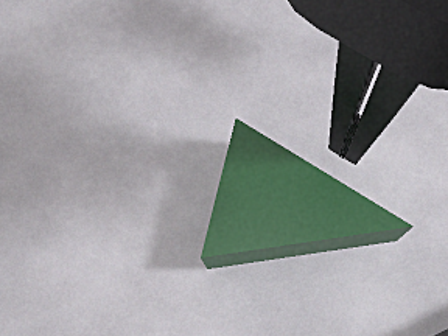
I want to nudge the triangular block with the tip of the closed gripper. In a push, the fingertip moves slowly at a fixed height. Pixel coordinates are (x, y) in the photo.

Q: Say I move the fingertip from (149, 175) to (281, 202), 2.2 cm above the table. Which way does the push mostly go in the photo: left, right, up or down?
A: right

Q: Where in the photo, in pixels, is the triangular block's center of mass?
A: (281, 208)

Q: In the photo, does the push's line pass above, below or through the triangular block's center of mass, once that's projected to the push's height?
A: Through it

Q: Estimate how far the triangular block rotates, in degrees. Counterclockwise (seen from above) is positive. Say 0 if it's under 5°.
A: 0
